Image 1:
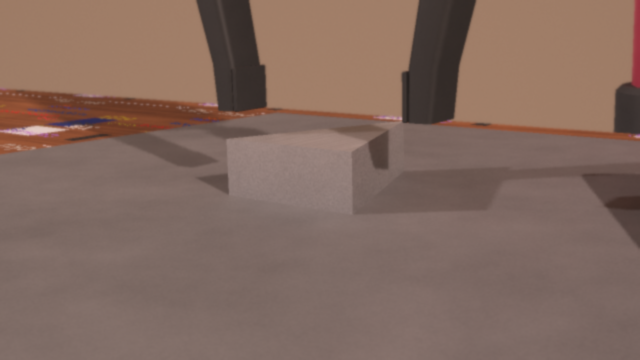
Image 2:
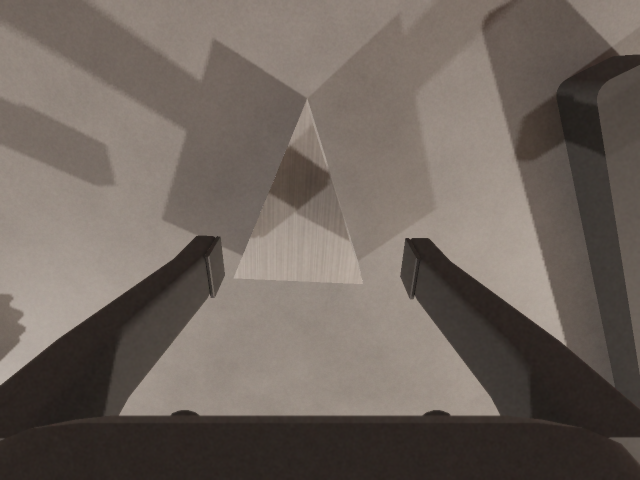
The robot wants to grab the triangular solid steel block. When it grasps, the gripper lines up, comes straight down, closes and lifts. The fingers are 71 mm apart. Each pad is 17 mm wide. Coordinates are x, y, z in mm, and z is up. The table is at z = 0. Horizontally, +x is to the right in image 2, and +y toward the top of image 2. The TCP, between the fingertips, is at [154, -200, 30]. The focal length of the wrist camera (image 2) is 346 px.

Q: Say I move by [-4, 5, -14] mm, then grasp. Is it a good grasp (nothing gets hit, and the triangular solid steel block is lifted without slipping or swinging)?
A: Yes.

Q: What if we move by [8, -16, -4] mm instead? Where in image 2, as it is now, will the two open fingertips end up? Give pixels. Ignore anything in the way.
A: [248, 283] and [414, 284]

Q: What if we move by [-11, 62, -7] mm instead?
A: [172, 83] and [384, 87]
